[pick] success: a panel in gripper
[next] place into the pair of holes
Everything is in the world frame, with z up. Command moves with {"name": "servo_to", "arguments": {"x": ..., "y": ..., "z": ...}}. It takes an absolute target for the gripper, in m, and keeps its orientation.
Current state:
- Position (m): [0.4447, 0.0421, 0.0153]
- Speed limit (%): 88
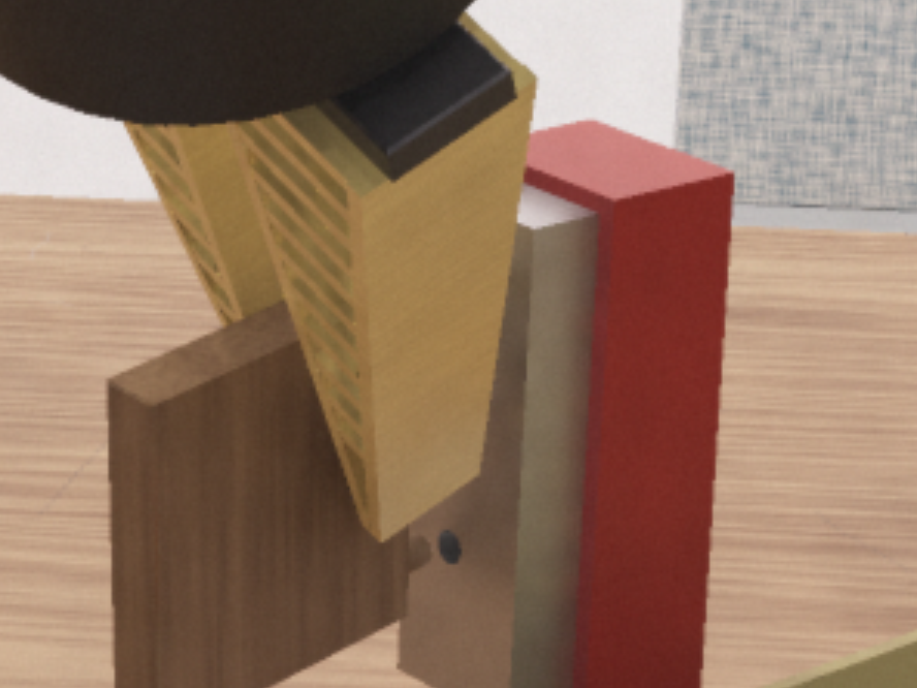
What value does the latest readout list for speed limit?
88%

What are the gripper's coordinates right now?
[0.4447, 0.0421, 0.0153]
